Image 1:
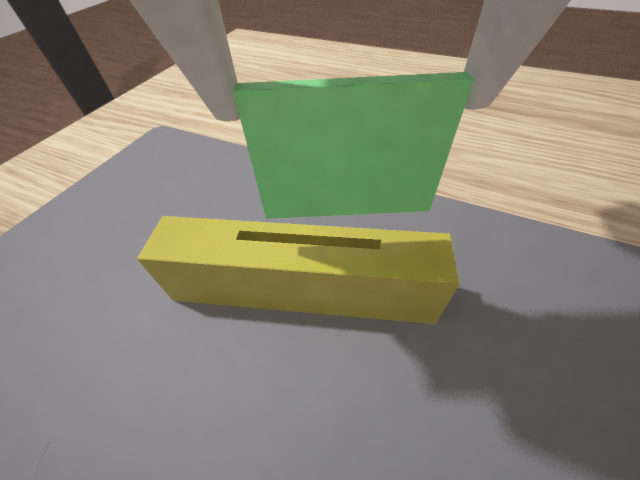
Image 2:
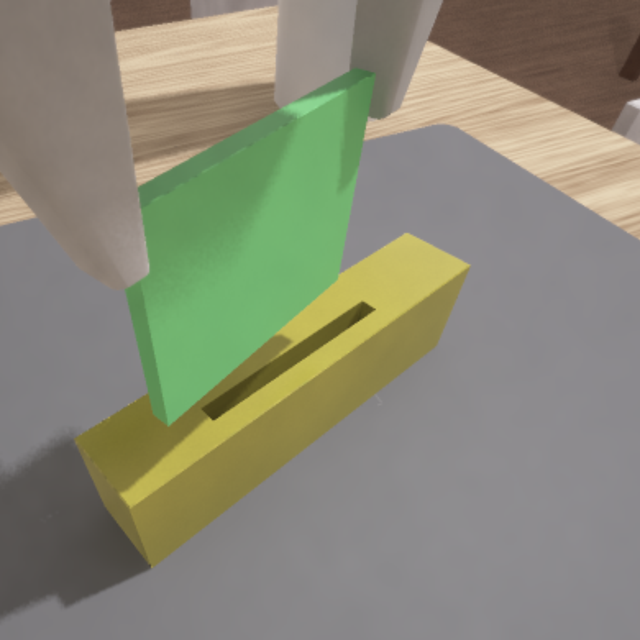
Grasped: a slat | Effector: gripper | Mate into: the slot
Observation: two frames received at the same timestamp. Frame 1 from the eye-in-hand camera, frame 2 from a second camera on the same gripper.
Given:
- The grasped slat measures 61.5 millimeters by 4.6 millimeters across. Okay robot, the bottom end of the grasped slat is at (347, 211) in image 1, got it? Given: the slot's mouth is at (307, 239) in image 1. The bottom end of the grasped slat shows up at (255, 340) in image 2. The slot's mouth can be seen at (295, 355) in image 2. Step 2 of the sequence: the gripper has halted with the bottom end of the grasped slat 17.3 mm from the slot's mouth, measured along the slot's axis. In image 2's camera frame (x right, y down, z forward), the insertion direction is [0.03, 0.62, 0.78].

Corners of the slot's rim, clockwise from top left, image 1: (239, 230), (381, 239), (381, 249), (235, 239)
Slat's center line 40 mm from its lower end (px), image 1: (351, 109)
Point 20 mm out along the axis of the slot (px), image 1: (303, 206)
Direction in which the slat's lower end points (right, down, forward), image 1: [0.03, 0.62, 0.78]
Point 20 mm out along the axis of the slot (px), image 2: (301, 298)
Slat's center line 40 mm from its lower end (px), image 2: (260, 174)
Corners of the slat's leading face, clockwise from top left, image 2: (153, 415), (323, 273), (337, 280), (168, 426)
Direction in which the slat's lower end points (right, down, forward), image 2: [0.03, 0.62, 0.78]
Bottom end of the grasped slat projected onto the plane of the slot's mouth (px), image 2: (254, 388)
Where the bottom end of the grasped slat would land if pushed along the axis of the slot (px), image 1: (346, 239)

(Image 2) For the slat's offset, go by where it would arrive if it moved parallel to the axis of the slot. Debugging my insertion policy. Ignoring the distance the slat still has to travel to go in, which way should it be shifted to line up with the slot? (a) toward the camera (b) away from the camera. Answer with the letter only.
b

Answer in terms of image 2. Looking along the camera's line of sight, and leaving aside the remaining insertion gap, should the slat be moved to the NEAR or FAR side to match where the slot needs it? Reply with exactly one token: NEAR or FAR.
FAR

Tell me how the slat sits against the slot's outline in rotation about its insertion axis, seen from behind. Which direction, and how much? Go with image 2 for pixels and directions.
Counterclockwise, 8 degrees

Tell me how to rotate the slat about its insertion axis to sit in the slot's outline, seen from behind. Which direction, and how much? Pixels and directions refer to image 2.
Clockwise, 8 degrees

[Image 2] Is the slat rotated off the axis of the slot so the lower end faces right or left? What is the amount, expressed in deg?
0°

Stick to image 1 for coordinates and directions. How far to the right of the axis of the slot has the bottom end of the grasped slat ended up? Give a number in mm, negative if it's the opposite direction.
16

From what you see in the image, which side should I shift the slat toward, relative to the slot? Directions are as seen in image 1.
The left
